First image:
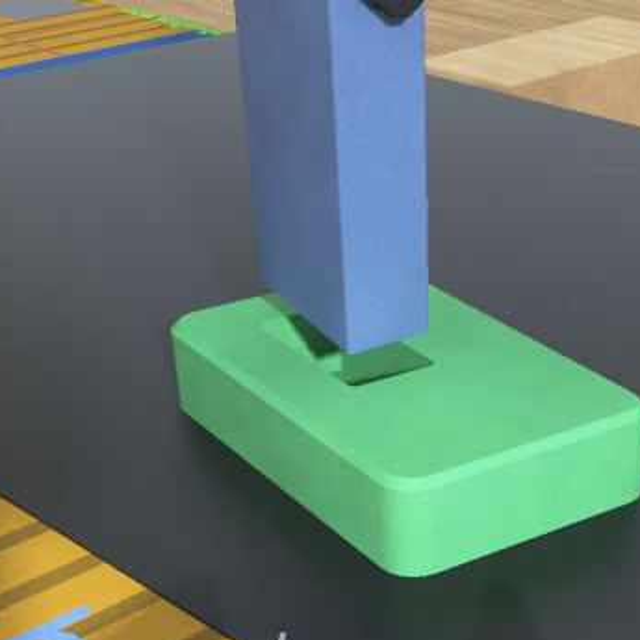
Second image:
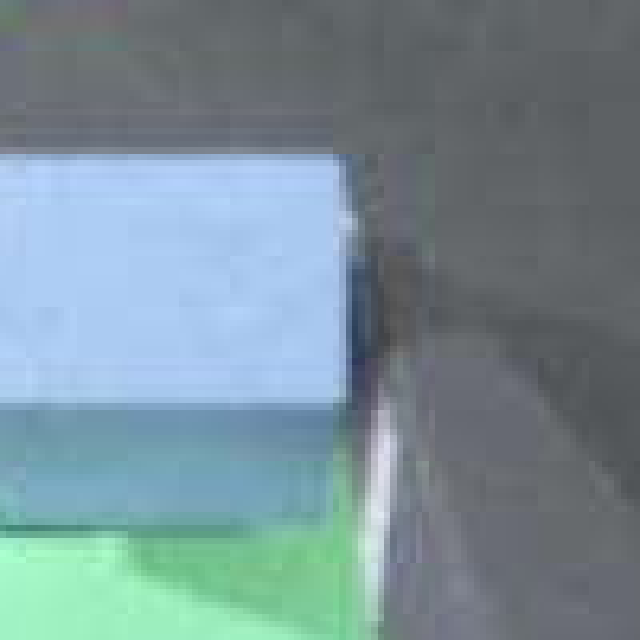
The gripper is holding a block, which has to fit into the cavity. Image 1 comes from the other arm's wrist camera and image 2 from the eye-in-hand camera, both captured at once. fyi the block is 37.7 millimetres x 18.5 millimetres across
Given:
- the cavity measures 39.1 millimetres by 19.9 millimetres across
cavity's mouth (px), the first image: [343, 343]
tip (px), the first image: [342, 304]
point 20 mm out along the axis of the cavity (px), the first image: [338, 247]
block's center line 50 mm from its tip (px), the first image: [328, 50]
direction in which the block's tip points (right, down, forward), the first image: [-0.01, 0.75, 0.66]
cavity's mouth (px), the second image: [158, 449]
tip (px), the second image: [160, 444]
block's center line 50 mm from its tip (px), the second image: [126, 370]
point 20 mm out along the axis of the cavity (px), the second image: [163, 434]
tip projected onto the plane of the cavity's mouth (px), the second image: [158, 450]
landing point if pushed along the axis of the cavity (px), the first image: [344, 343]
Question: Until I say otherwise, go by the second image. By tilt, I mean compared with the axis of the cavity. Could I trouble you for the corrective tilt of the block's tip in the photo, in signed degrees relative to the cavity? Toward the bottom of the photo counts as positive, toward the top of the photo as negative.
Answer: -3°
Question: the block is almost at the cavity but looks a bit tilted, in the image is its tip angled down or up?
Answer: its tip is angled down.
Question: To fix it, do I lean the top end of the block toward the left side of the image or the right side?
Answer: Right side
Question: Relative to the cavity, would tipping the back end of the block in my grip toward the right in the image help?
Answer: Yes
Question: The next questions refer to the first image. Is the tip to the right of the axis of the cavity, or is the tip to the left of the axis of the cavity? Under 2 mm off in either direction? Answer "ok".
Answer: ok
